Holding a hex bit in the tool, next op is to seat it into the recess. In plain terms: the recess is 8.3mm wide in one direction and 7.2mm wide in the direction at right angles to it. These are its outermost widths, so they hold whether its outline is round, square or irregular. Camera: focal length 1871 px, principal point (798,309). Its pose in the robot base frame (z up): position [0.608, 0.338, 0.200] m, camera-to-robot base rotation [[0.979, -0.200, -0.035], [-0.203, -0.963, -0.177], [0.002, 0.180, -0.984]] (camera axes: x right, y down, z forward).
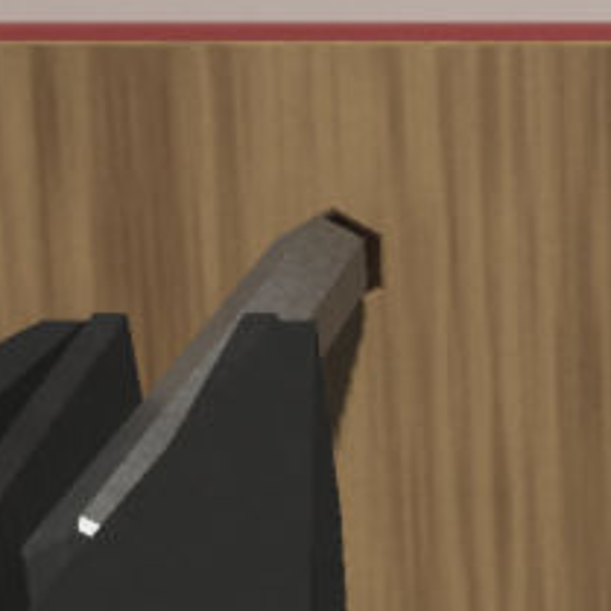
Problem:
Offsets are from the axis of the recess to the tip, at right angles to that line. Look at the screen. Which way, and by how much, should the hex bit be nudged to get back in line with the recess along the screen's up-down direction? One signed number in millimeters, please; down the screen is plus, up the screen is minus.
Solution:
+0.9 mm
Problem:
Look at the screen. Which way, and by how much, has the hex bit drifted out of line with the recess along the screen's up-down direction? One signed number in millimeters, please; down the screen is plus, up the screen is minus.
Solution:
-0.9 mm
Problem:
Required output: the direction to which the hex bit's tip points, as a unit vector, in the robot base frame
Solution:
[0.03, 0.17, -0.99]
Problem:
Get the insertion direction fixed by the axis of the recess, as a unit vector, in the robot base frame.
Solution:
[0.00, 0.00, -1.00]
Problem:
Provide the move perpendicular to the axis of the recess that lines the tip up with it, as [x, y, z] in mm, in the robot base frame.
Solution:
[-0.2, -0.8, 0.0]
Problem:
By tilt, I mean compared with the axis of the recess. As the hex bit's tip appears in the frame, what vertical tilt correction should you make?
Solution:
Tip tilted down
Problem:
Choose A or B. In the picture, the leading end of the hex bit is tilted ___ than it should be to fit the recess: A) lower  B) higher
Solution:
B
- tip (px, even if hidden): (323,260)
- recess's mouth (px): (335,263)
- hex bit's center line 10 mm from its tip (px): (292,303)
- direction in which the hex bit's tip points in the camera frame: [-0.01, -0.35, 0.94]
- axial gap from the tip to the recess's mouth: 3.9 mm
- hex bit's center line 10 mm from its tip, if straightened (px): (290,281)
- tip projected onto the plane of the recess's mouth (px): (335,253)
